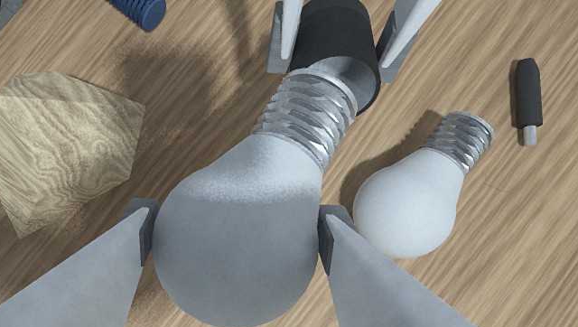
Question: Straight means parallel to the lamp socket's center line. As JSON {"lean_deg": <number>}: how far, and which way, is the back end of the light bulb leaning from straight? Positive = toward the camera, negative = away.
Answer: {"lean_deg": -10}

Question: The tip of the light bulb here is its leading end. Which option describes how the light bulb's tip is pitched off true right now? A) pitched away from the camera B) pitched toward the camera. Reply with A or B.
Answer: B

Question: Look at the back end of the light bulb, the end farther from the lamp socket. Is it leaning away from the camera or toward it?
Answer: Away

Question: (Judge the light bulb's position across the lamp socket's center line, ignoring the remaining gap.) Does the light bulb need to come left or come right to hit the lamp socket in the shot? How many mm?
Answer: Right, 4.7 mm

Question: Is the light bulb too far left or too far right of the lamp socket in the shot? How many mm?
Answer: Left, 4.7 mm

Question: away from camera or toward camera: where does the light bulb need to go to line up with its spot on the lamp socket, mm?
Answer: away from camera, 10.3 mm

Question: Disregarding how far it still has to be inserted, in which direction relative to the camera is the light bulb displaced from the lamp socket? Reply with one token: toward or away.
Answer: toward

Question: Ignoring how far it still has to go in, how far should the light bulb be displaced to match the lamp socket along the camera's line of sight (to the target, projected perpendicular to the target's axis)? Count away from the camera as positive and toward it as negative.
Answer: +10.3 mm

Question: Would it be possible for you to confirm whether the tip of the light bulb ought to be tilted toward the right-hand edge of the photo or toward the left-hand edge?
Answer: It ought to be tilted toward the left-hand edge.

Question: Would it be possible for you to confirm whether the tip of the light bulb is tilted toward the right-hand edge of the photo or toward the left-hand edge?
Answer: It is tilted toward the right-hand edge.
